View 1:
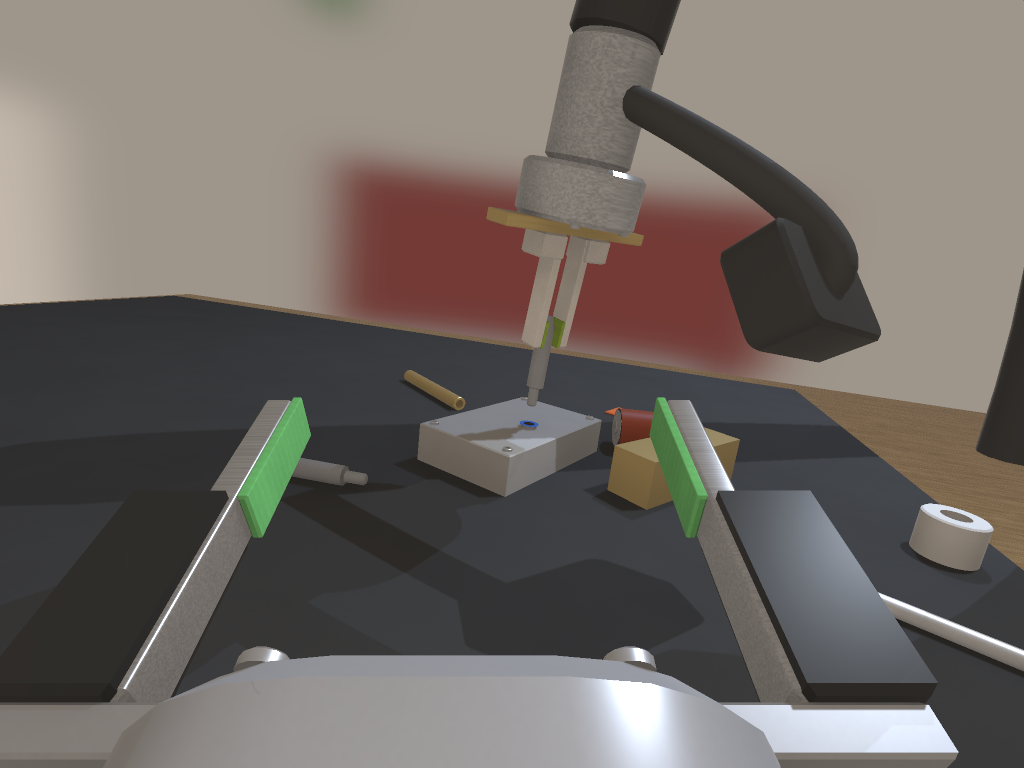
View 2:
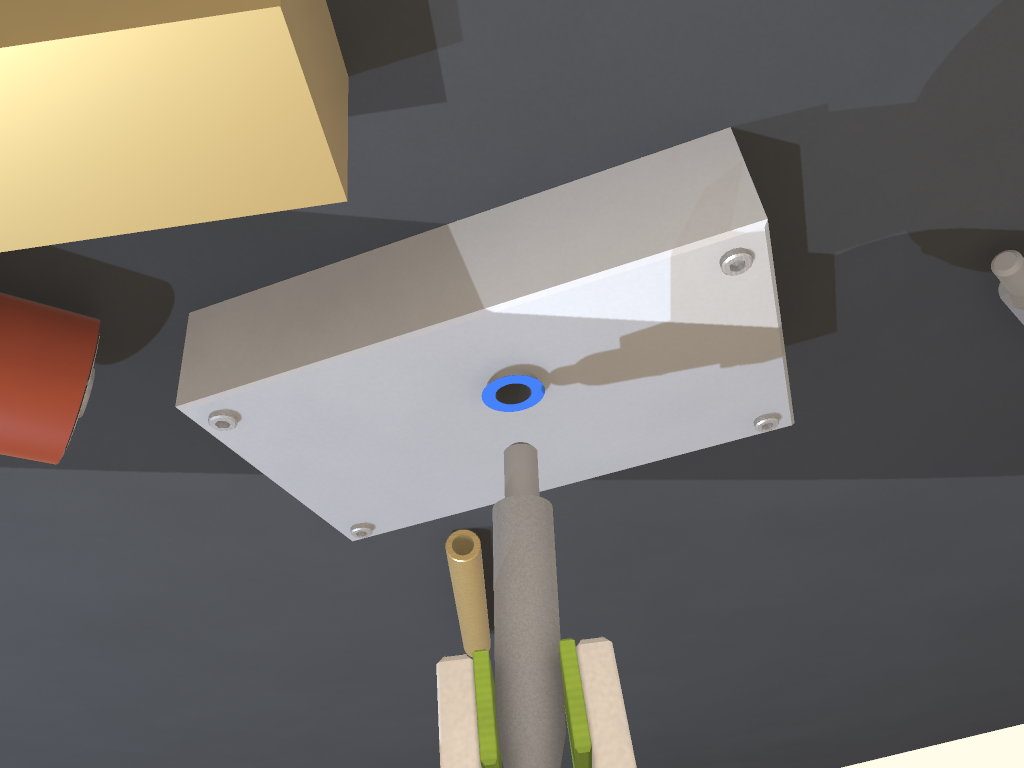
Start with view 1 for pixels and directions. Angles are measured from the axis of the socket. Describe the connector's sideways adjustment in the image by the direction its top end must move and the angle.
Left, 3°
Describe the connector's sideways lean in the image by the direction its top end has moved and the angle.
Right, 3°
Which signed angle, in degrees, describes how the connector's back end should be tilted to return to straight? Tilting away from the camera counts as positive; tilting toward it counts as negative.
-3°
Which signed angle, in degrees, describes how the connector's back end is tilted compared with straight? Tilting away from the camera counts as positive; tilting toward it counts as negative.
+3°
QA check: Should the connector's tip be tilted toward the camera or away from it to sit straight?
The tip should be tilted 3° away from the camera.
